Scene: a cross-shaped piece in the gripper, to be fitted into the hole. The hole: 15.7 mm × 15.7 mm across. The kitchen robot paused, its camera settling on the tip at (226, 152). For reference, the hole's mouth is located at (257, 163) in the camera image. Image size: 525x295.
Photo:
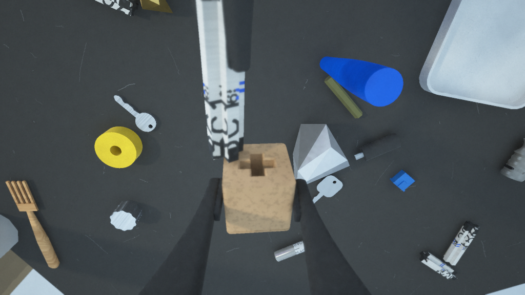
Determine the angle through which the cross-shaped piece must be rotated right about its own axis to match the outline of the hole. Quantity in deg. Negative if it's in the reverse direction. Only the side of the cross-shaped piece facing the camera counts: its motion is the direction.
-27
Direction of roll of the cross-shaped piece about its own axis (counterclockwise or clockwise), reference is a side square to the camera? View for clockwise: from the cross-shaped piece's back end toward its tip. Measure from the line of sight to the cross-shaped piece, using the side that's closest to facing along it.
counterclockwise
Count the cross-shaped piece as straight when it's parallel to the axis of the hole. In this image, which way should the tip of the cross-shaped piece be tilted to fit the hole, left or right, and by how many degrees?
Right, 2 degrees
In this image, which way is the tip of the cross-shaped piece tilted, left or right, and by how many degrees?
Left, 2 degrees
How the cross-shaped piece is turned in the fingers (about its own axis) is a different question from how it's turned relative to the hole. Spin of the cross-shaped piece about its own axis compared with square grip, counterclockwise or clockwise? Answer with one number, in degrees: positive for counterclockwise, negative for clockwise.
0
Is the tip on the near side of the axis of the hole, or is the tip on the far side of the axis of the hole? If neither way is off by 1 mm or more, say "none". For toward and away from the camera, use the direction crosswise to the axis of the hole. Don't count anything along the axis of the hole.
far side
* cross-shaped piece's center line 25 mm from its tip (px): (224, 104)
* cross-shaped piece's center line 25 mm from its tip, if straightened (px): (222, 103)
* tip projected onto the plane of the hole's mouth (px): (226, 156)
